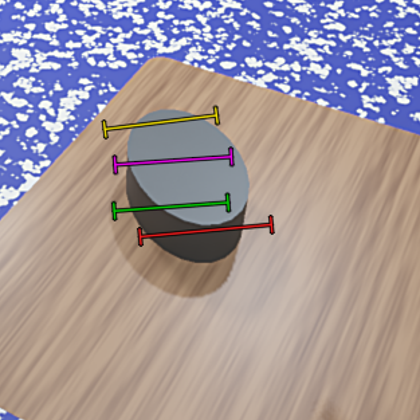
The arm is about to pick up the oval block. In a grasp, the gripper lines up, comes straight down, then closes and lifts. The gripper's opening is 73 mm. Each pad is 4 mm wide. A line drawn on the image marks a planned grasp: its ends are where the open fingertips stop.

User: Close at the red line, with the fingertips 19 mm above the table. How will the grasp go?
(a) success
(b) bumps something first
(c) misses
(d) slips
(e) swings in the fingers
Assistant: d
